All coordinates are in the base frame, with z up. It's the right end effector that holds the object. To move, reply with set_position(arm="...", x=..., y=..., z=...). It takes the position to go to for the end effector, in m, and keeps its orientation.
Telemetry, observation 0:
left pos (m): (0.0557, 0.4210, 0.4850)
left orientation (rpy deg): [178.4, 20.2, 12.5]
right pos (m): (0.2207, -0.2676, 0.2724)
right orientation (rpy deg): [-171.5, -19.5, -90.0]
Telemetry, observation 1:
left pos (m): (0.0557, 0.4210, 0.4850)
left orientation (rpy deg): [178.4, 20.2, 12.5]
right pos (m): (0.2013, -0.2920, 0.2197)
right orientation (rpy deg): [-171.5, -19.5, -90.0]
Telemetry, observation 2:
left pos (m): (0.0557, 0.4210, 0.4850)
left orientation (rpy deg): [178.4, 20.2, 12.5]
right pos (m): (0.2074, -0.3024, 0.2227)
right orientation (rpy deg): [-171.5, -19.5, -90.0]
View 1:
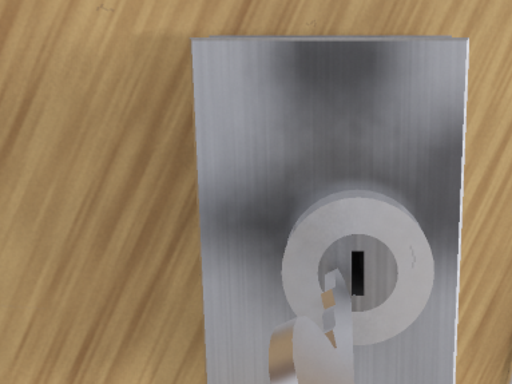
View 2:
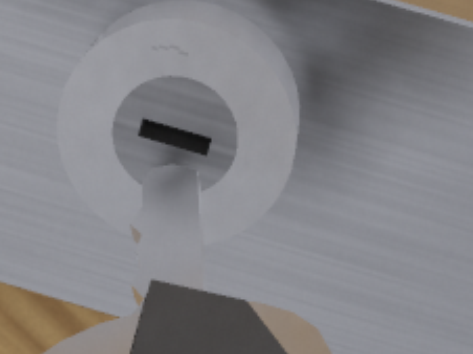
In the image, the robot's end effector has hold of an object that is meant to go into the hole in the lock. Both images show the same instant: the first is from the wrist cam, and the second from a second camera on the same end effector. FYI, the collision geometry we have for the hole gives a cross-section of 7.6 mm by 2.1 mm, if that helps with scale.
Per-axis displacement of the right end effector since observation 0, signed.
(-0.0133, -0.0348, -0.0497)
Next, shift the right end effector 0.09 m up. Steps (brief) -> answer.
Now at (0.2074, -0.3024, 0.2227)
Move by (0.0000, 0.0000, 0.0900)
x: 0.2074 + 0.0000 = 0.2074
y: -0.3024 + 0.0000 = -0.3024
z: 0.2227 + 0.0900 = 0.3127
Answer: set_position(arm="right", x=0.2074, y=-0.3024, z=0.3127)
